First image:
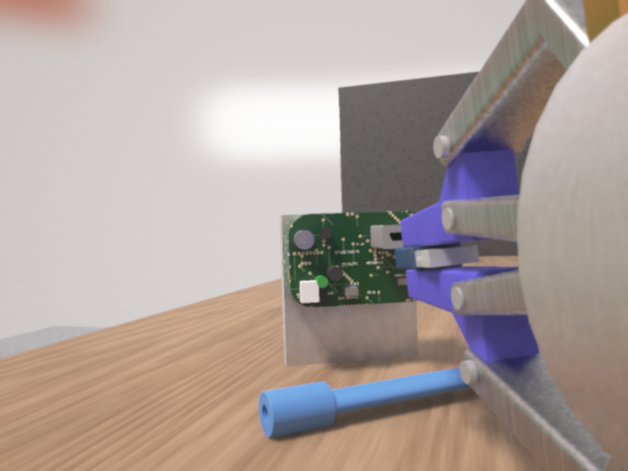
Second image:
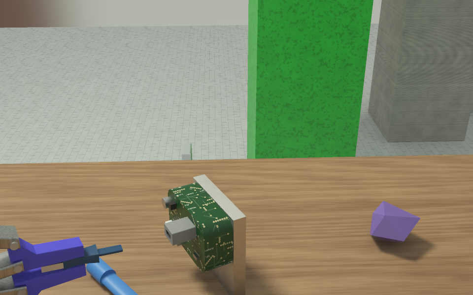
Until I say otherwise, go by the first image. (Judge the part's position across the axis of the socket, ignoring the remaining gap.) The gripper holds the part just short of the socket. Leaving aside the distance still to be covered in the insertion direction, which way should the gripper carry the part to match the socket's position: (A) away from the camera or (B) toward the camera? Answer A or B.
A

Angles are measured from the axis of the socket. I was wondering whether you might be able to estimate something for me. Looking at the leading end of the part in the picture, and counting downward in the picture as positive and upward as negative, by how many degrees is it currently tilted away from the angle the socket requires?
+2°

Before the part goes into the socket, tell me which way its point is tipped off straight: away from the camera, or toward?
Away

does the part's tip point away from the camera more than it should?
yes

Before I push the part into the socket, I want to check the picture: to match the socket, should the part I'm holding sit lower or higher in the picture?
higher
